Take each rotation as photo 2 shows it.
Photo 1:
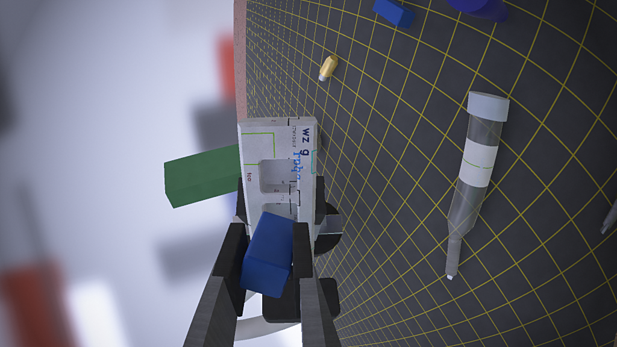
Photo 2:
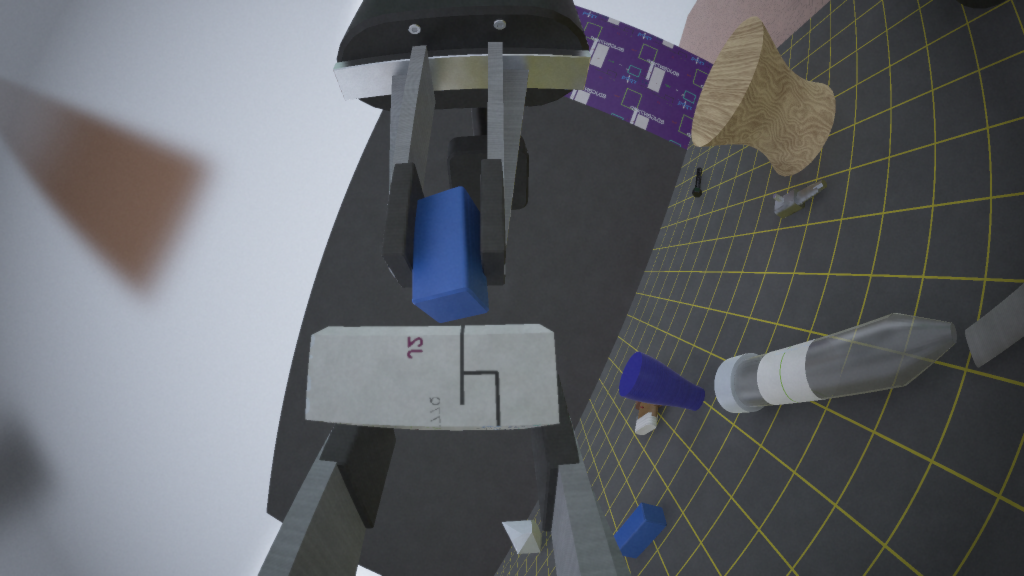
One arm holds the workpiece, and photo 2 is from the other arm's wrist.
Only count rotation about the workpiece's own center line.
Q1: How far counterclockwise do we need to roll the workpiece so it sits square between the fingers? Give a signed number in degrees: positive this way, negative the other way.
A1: -19
